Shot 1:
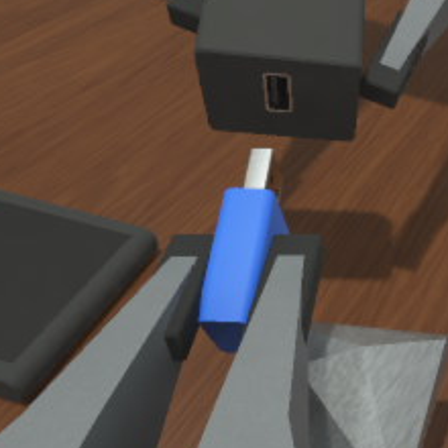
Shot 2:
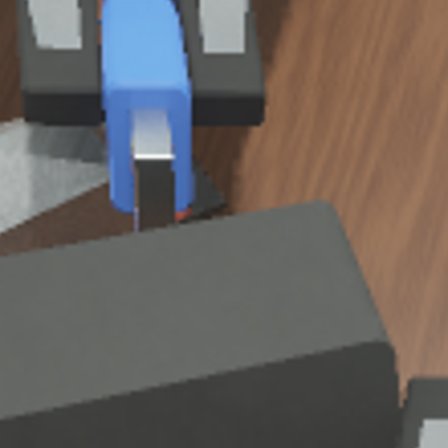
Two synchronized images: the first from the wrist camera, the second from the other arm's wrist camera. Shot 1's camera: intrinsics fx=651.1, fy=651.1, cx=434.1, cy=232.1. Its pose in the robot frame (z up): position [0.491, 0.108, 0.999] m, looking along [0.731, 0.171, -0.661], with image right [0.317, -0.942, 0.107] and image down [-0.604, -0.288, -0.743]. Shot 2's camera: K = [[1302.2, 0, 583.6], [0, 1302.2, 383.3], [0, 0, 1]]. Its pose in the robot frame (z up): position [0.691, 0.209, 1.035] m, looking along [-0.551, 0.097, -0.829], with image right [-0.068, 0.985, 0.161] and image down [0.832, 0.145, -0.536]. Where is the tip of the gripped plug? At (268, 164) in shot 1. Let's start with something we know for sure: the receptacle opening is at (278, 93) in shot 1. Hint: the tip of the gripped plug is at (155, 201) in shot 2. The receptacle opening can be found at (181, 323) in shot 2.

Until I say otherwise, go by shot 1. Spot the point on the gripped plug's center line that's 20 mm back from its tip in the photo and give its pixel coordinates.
(252, 244)
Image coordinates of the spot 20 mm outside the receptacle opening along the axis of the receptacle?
(269, 163)
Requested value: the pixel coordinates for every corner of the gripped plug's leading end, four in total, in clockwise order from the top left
(251, 147), (272, 148), (283, 180), (263, 179)
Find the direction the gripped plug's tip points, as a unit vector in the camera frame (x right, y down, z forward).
[0.03, -0.87, 0.50]
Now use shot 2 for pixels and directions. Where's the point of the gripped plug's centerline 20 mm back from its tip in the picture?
(147, 120)
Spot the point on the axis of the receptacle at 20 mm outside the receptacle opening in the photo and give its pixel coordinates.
(161, 228)
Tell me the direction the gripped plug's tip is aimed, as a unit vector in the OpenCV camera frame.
[0.29, 0.62, -0.73]
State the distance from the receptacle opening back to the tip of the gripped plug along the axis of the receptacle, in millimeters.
22.1 mm
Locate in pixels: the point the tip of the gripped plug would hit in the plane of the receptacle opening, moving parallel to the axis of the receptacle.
(176, 304)
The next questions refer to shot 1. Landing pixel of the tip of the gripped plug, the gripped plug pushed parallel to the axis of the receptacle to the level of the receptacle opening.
(277, 86)
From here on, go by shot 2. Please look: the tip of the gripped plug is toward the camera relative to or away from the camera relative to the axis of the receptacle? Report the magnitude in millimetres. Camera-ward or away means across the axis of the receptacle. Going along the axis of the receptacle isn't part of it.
Toward, 2.5 mm
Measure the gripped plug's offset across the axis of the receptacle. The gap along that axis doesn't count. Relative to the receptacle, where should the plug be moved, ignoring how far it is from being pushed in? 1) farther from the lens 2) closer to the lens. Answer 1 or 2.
1
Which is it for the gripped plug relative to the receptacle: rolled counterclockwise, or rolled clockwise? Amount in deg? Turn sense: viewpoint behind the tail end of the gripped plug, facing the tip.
Counterclockwise, 9°
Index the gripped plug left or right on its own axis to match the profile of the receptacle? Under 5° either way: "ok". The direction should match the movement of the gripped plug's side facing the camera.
Left
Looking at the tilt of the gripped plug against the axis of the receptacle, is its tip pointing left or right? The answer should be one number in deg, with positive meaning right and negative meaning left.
-3
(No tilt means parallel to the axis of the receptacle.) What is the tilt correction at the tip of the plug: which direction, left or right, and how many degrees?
Right, 3°
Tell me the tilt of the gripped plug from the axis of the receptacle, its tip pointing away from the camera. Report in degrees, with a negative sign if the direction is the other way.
1
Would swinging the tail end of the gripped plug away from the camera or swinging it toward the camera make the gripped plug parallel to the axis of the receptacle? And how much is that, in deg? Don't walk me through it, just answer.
Away, 1°
